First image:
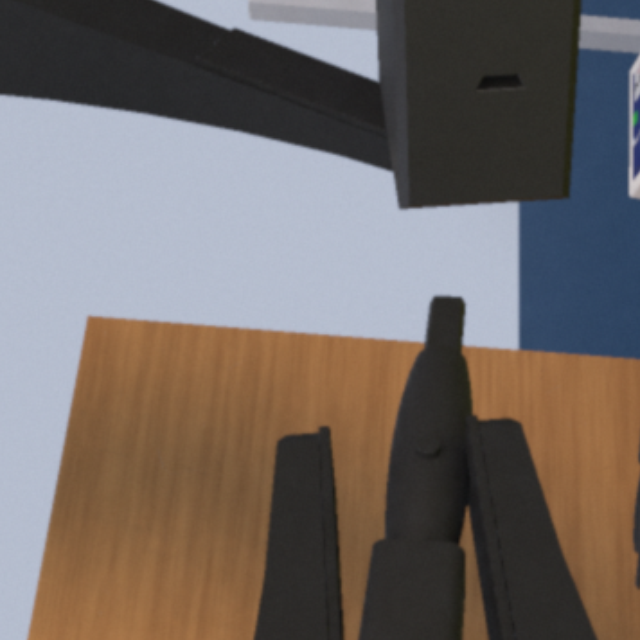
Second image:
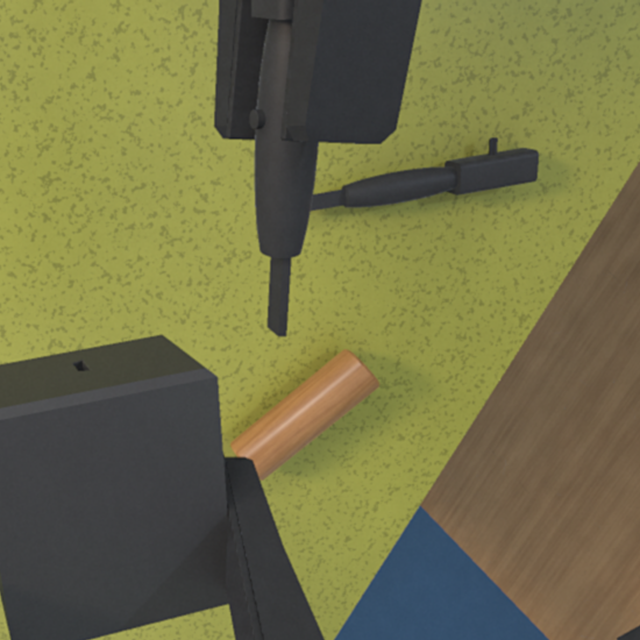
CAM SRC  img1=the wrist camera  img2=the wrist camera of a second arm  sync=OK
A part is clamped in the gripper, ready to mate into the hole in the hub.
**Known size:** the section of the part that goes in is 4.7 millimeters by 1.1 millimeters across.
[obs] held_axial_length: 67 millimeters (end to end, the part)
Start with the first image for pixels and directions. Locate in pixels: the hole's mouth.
(500, 82)
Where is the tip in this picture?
(447, 299)
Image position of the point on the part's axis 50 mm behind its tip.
(414, 617)
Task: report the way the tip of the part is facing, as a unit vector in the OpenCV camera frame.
[0.12, -0.55, 0.82]
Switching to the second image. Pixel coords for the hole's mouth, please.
(81, 365)
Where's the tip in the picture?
(275, 331)
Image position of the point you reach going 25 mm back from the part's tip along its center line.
(285, 167)
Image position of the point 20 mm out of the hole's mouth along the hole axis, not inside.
(64, 236)
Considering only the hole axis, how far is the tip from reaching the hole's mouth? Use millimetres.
2 mm
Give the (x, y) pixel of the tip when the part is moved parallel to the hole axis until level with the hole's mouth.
(276, 343)
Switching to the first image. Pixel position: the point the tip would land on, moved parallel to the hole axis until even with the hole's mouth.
(446, 290)
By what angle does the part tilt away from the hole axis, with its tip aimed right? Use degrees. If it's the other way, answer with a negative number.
10.1
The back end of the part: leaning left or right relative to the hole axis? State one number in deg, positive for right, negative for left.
-10.1
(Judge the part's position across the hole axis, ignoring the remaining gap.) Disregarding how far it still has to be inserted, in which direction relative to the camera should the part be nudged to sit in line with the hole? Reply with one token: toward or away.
toward
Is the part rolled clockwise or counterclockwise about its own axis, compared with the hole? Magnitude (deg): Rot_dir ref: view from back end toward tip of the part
Counterclockwise, 0.6°
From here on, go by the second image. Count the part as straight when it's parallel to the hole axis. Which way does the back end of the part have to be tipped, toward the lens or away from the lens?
Away from the lens
